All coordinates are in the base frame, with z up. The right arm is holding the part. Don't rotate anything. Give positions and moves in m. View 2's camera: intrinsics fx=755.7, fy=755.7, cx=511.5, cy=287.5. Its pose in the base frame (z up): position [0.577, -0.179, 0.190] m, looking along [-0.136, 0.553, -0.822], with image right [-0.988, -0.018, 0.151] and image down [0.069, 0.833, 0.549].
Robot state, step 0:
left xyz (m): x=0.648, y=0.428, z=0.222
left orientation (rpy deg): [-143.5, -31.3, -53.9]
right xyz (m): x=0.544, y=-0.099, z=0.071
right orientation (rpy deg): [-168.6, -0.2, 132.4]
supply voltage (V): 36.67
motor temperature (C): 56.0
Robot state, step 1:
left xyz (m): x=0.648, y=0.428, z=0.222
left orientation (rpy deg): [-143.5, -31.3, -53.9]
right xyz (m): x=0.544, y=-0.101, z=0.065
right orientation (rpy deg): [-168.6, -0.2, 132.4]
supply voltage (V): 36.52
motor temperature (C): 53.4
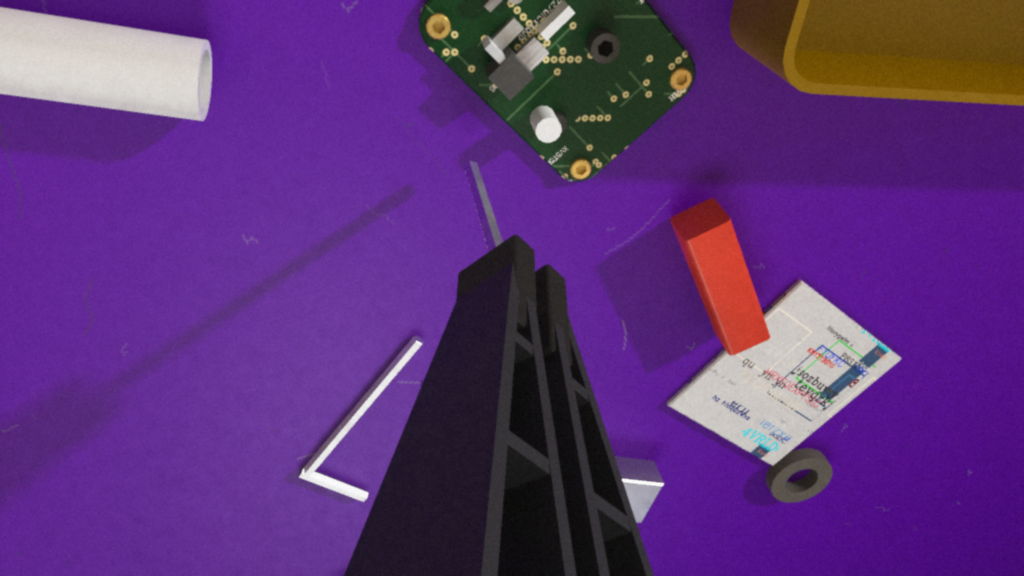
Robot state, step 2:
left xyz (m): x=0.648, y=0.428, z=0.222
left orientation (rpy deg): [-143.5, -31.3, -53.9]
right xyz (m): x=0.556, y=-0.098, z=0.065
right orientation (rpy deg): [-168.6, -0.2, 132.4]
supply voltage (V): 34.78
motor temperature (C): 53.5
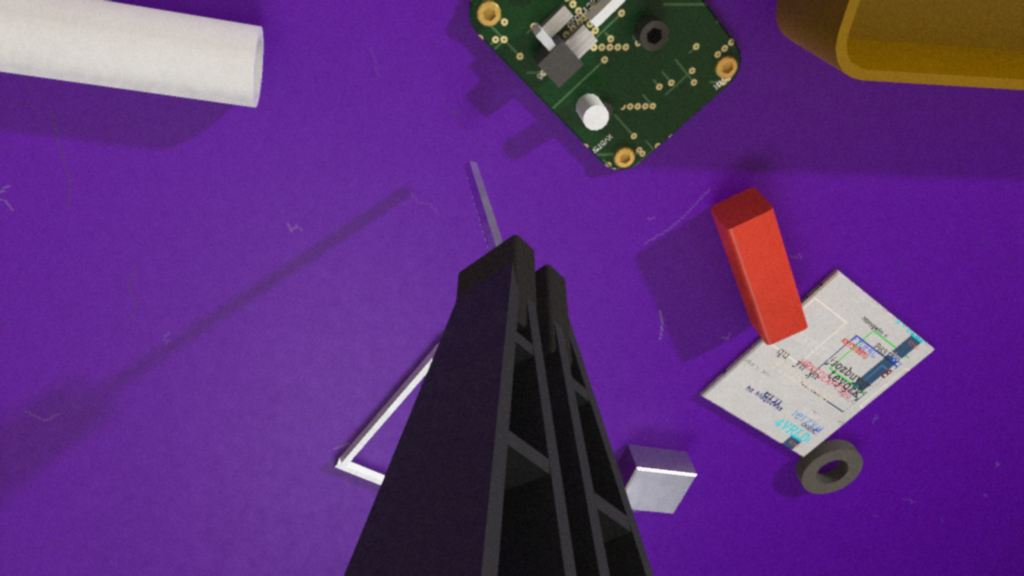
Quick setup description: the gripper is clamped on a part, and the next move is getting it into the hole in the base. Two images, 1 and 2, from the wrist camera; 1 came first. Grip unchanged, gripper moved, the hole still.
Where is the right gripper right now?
x=0.556, y=-0.098, z=0.065
